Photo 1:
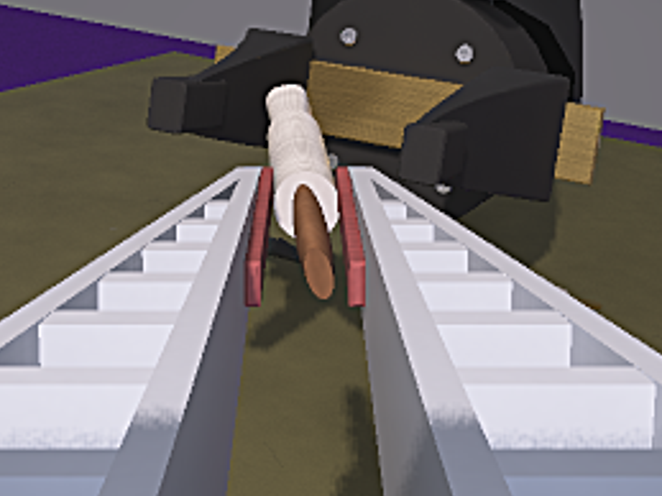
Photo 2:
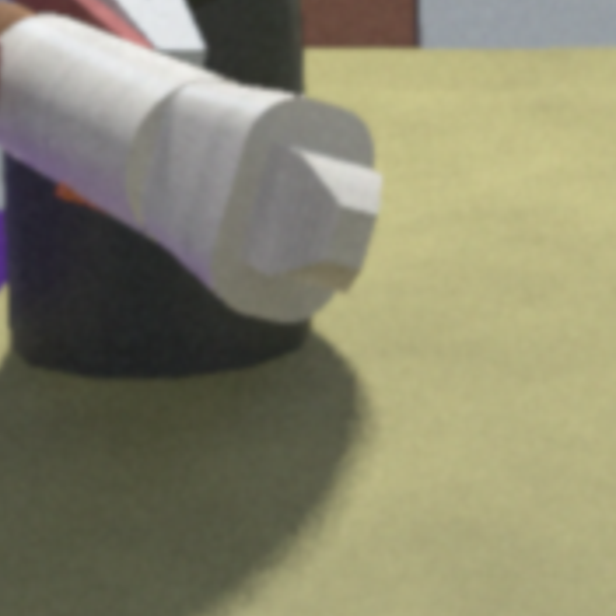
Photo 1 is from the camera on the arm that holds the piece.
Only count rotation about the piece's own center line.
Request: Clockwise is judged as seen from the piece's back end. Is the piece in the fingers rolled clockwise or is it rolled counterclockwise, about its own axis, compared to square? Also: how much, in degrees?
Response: 14° counterclockwise
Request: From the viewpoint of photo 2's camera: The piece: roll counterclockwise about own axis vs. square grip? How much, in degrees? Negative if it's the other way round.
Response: -14
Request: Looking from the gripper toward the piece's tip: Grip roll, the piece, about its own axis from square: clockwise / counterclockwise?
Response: counterclockwise
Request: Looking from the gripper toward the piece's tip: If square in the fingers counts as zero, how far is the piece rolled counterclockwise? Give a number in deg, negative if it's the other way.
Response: 14
